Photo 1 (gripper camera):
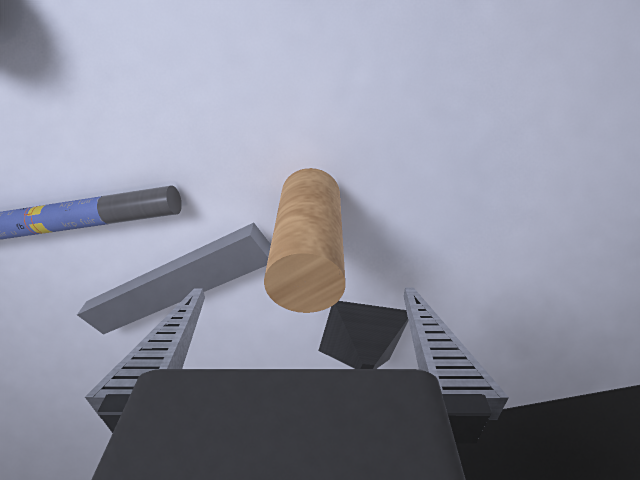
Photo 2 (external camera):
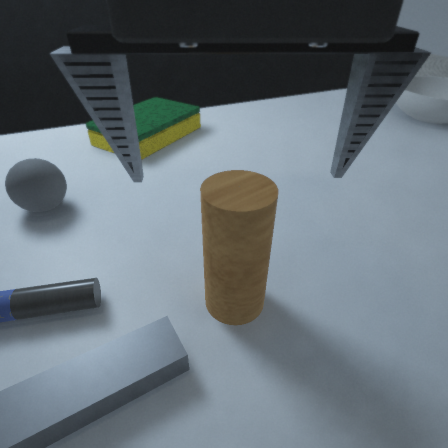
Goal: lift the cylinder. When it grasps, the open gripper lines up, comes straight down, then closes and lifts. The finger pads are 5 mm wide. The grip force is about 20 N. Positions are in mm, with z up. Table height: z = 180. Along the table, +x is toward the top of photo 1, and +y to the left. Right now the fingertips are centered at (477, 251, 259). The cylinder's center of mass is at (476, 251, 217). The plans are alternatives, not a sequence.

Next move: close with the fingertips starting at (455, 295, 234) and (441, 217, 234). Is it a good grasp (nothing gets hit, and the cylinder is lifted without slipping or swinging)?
No.

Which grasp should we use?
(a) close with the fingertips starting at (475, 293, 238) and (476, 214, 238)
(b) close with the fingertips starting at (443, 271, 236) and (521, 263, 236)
(a)

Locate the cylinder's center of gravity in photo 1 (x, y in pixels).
(308, 232)

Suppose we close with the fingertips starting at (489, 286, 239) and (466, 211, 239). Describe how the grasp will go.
It's held firmly, and lifts cleanly.

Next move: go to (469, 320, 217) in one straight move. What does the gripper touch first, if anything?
The cylinder

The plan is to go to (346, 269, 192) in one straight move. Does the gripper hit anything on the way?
Yes.

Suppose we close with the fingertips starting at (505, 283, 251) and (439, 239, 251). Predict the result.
It slips out of the fingers as they lift.

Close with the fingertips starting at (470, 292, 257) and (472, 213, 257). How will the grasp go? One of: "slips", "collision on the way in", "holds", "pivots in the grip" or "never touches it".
never touches it

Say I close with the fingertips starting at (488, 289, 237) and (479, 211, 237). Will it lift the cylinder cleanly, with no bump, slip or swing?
Yes

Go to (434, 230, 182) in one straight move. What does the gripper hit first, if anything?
The cylinder
